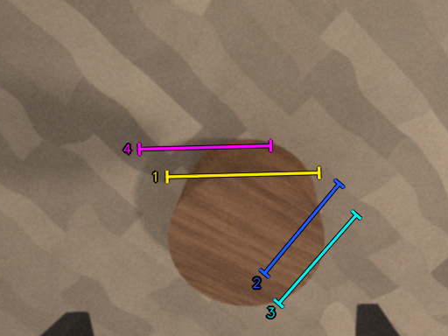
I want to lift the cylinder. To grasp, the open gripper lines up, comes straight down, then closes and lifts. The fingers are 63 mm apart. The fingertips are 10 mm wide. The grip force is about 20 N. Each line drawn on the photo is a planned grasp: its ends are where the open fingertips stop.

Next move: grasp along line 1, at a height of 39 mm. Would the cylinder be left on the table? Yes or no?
Yes
